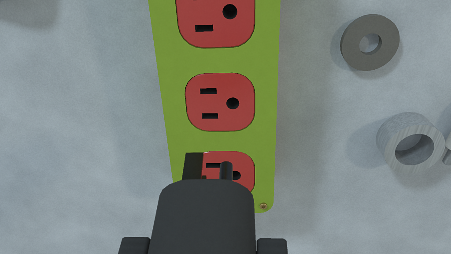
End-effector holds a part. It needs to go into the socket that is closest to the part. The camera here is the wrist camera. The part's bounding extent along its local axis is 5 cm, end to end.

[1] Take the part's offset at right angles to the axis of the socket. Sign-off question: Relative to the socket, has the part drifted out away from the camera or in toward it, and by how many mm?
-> Out away from the camera, 5.5 mm

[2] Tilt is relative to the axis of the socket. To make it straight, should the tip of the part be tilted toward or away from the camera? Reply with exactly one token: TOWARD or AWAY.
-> AWAY

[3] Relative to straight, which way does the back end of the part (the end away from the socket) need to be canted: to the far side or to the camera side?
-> Camera side

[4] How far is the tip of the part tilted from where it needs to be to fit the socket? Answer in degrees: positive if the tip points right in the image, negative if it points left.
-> -3°
